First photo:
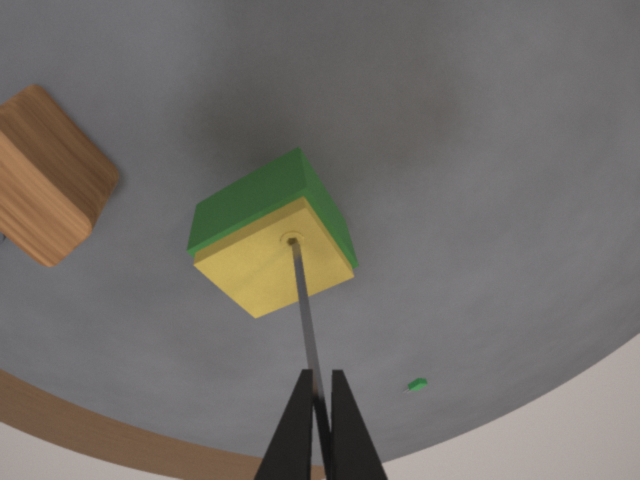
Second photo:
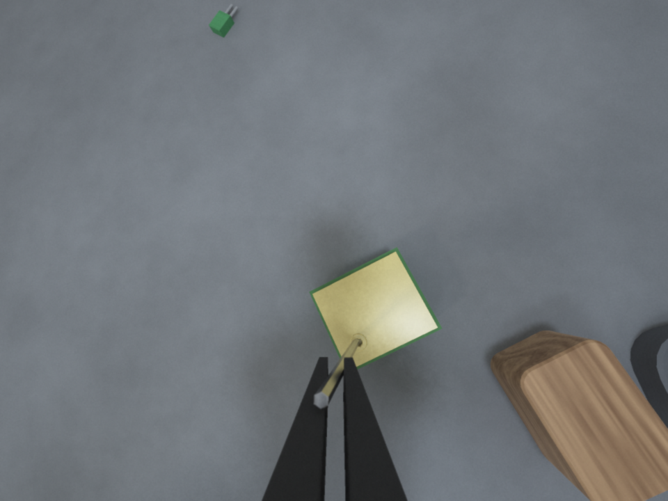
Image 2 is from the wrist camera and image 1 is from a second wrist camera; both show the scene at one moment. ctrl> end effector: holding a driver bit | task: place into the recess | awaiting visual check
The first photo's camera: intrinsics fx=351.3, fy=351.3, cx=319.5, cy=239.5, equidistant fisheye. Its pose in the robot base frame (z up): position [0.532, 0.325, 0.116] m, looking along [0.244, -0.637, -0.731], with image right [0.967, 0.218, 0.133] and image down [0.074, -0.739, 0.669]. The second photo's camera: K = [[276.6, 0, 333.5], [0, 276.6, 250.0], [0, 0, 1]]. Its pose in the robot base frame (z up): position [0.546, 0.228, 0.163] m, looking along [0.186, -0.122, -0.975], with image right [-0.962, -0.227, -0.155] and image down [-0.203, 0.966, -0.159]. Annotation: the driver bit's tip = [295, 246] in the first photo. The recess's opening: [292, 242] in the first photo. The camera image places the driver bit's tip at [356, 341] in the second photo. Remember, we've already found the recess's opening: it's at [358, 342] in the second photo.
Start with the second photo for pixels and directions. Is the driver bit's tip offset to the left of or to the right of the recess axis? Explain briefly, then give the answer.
Leading end at [356, 341], recess at [358, 342]
Gap along the axis ≈ 1.4 mm
Pushed straight in, it lands at [356, 341]
Its miss has a component of 2.0 px to the left
Scale that way ≈ 2.21 px/mm
Offset = 2.0 / 2.21 = 0.9 mm
Answer: Left
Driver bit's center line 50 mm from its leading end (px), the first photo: [317, 393]
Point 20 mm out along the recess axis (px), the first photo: [297, 289]
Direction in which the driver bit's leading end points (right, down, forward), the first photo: [-0.15, -0.68, 0.72]
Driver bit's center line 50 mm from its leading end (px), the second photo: [339, 369]
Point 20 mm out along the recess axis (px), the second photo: [354, 351]
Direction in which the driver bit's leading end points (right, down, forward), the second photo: [0.17, 0.17, 0.97]
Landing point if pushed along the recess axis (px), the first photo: [295, 243]
